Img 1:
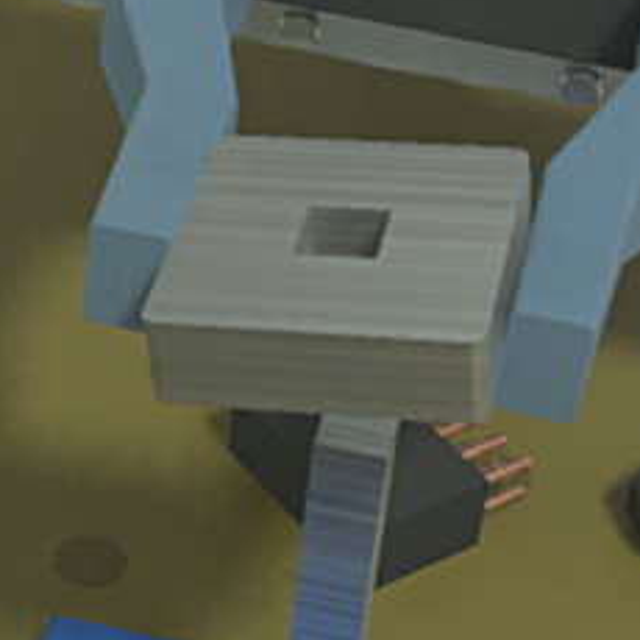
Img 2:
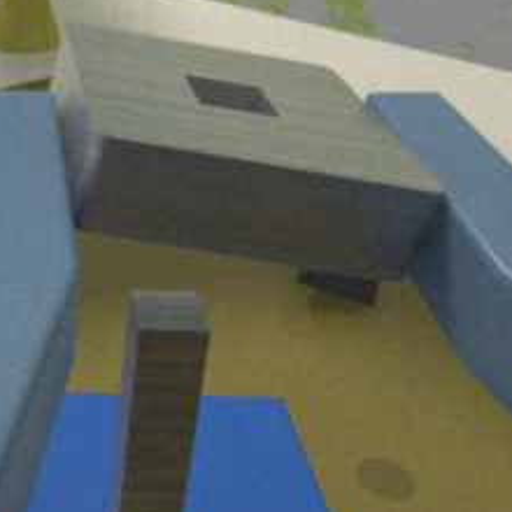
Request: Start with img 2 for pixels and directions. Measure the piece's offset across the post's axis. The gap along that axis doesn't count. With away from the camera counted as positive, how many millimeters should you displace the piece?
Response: -2 mm
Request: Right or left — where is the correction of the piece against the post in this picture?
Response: Left
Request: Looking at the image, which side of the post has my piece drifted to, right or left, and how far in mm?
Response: Right, 2 mm
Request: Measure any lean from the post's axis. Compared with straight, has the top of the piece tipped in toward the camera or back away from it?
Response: It has tipped 3 degrees back away from the camera.
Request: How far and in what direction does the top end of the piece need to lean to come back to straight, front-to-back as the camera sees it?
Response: 3° toward the camera
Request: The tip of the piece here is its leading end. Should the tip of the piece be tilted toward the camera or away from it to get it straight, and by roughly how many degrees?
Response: Away from the camera, 3°
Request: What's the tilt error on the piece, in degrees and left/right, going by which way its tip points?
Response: 9° left
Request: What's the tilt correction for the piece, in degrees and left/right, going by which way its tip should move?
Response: 9° right
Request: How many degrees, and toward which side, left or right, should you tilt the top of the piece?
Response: 9 degrees, left
